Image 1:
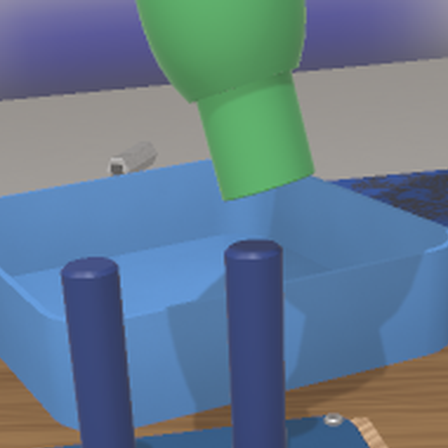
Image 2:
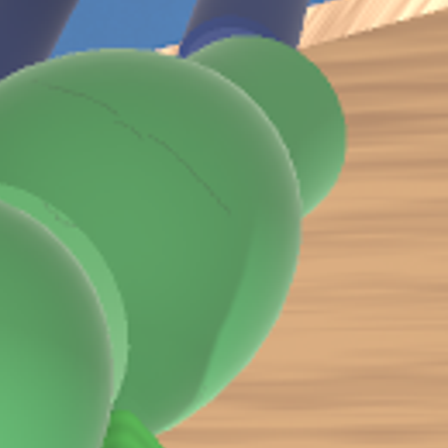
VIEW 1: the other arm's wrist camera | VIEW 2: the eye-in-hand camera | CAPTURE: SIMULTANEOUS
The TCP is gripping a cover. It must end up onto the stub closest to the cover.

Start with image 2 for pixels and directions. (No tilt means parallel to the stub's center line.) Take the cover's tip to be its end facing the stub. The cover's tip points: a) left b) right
b

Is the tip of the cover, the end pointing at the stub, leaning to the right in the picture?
Yes

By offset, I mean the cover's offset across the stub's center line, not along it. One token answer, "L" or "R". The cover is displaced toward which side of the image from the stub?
R

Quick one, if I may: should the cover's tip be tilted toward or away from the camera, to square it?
Toward

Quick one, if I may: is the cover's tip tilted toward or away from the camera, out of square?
Away

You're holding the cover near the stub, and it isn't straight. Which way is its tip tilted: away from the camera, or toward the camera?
away
